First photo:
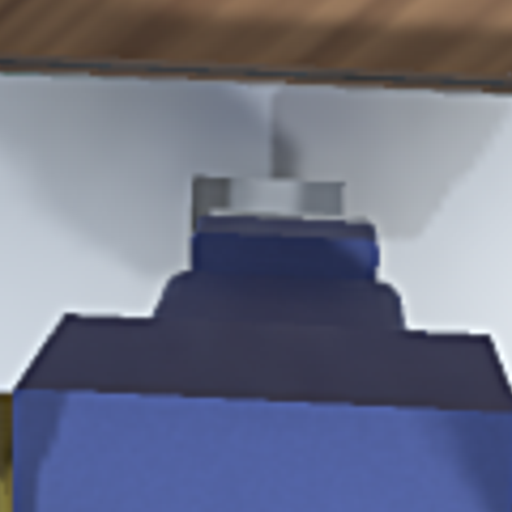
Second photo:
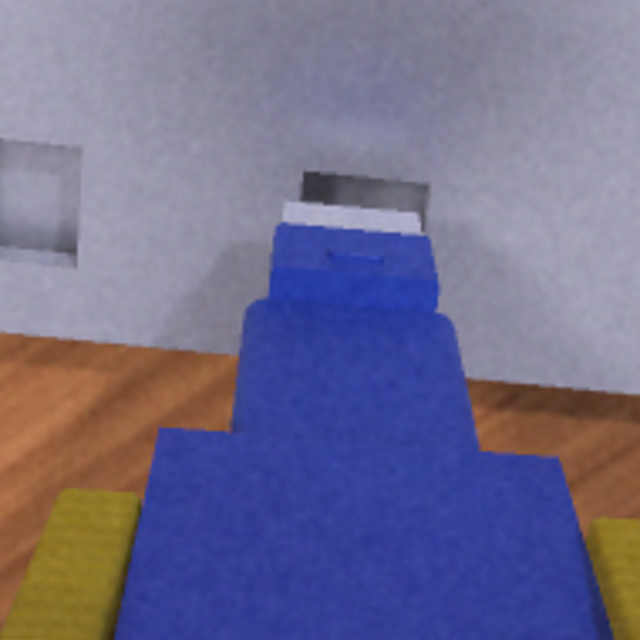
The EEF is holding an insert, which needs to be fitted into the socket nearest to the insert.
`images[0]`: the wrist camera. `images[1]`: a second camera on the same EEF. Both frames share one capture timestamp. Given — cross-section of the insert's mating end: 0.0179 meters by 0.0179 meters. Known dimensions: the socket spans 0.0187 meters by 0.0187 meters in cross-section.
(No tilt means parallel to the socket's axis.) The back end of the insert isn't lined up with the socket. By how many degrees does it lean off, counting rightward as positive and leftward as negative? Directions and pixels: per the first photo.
-2°
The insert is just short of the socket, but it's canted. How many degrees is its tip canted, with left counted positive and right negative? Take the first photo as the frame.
-2°
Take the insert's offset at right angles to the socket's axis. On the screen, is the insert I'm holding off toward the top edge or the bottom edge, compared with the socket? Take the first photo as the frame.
bottom
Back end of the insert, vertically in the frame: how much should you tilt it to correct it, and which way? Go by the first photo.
5°, down
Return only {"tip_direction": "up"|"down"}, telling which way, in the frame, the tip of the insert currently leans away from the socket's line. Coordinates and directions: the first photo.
{"tip_direction": "down"}
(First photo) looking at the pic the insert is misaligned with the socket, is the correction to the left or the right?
to the left
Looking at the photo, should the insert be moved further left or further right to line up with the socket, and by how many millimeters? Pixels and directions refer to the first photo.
Further left, 2.4 mm
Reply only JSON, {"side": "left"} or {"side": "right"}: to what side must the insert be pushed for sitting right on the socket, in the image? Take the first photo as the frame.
{"side": "left"}
